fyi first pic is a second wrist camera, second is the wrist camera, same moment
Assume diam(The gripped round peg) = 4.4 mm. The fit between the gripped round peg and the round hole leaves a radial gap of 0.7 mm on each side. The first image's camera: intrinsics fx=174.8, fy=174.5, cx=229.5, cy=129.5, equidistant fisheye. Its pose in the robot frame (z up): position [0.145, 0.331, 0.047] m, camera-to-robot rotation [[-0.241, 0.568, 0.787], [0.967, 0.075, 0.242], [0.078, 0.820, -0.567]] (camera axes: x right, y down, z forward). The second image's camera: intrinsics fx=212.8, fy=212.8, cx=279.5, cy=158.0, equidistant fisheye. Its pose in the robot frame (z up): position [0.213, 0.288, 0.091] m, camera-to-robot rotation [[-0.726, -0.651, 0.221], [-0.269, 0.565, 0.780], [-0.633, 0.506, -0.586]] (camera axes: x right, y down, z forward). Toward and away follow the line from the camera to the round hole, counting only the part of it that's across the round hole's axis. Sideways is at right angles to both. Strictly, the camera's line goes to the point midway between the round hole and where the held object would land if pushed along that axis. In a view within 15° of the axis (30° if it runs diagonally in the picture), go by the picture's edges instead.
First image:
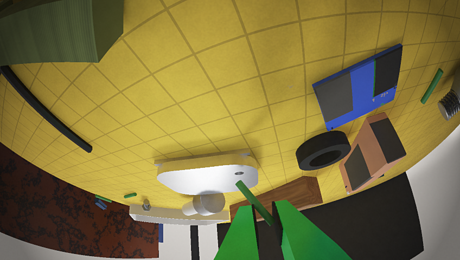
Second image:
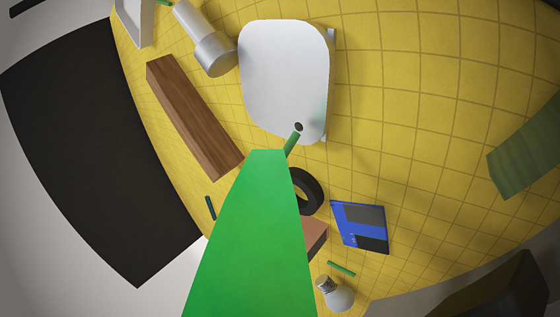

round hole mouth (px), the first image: [239, 173]
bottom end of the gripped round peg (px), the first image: [238, 182]
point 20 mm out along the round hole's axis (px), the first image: [242, 205]
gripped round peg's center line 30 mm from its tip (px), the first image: [272, 222]
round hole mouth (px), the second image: [298, 126]
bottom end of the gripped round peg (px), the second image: [297, 133]
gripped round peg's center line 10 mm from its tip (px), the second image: [286, 149]
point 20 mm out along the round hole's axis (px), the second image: [274, 144]
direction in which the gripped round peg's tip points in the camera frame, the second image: [0.52, -0.84, 0.17]
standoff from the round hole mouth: 6.9 mm
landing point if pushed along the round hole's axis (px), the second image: [304, 127]
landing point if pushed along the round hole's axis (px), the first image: [237, 171]
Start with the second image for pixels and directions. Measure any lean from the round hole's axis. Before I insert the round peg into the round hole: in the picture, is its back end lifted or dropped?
Dropped
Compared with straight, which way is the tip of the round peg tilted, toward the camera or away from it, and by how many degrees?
Toward the camera, 24.4°
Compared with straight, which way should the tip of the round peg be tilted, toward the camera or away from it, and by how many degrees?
Away from the camera, 24.4°
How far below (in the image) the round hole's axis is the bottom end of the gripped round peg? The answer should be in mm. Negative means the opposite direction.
2.2
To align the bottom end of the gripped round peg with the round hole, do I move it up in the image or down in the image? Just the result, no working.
up
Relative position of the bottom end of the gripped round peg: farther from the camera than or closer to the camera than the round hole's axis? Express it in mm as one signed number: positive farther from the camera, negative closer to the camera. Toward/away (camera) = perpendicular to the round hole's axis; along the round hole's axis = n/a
-3.2
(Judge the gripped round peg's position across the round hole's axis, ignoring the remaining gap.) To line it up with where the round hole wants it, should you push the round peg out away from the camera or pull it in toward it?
Push out
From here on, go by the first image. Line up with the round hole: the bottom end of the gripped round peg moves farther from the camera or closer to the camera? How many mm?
farther, 3.7 mm
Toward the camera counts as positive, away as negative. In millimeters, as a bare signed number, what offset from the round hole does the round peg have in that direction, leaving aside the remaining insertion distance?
3.7
